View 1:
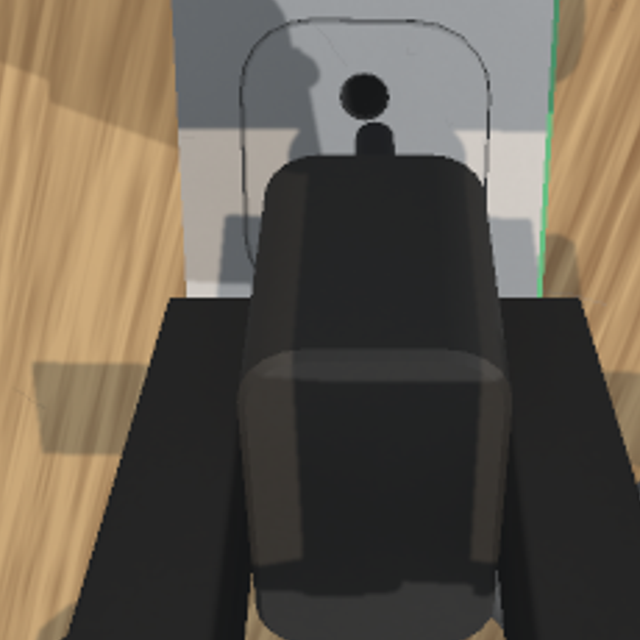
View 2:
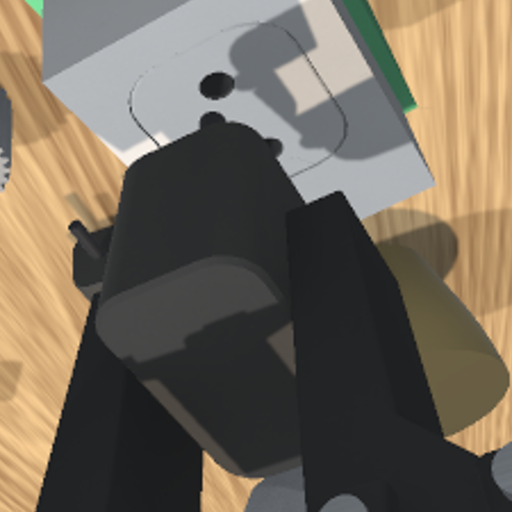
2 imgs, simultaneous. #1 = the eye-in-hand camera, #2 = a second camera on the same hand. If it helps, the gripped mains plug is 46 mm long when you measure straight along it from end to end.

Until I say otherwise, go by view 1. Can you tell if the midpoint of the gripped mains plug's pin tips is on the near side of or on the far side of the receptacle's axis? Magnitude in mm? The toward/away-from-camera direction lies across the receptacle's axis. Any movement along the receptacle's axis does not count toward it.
0.2 mm to the far side

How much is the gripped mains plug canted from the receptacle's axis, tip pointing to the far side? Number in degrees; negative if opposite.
-13

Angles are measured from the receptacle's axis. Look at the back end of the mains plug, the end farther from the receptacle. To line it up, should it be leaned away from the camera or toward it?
Toward it

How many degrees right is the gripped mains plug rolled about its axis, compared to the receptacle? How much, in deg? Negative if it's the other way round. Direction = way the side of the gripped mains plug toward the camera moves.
0

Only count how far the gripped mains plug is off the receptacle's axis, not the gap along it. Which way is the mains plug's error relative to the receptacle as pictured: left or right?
Right

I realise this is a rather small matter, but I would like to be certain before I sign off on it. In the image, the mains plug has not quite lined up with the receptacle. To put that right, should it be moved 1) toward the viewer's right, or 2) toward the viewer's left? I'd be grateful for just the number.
2
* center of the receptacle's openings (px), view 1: (364, 169)
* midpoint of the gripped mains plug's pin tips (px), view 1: (374, 203)
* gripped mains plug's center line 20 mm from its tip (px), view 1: (374, 316)
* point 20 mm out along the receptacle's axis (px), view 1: (352, 232)
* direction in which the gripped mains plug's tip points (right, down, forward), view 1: [0.00, -0.56, 0.83]
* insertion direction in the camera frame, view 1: [0.06, -0.34, 0.94]
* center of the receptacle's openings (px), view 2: (243, 119)
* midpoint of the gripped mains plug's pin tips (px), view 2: (241, 162)
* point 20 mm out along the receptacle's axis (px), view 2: (264, 204)
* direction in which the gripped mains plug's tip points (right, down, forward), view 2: [0.00, -0.56, 0.83]
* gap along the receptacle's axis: 9.9 mm
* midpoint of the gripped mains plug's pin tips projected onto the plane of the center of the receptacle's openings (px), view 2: (232, 122)
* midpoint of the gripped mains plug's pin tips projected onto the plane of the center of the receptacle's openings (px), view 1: (379, 173)
